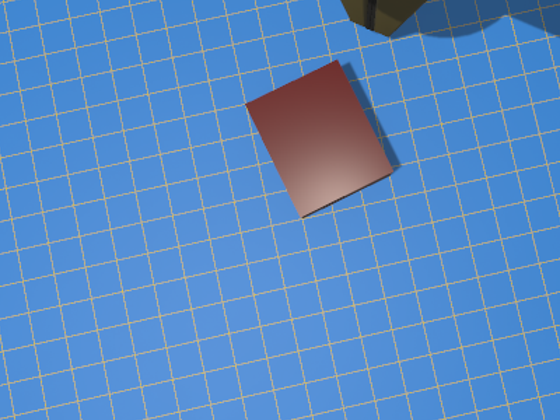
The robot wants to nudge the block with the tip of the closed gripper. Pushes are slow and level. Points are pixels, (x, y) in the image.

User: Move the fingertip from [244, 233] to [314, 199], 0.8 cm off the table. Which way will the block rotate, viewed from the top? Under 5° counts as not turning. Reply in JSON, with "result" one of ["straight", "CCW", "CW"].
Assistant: {"result": "CCW"}
